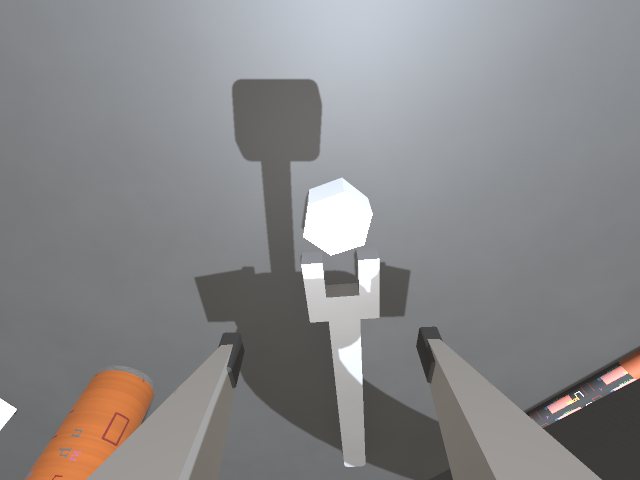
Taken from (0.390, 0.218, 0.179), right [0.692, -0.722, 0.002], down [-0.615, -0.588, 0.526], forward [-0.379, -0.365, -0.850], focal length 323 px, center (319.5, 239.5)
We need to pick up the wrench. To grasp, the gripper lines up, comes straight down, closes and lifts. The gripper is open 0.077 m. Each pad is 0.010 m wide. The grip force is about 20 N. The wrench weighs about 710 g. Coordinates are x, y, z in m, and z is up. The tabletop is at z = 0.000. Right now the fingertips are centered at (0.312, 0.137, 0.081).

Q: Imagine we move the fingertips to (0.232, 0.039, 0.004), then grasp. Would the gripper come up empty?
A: No
